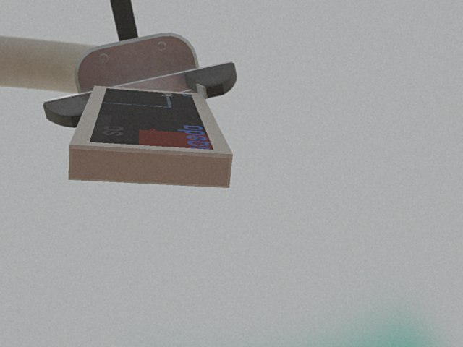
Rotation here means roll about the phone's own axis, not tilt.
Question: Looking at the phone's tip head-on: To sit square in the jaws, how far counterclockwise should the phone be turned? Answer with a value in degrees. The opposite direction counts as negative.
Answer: 16
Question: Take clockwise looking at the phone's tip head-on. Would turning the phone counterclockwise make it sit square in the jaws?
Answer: yes
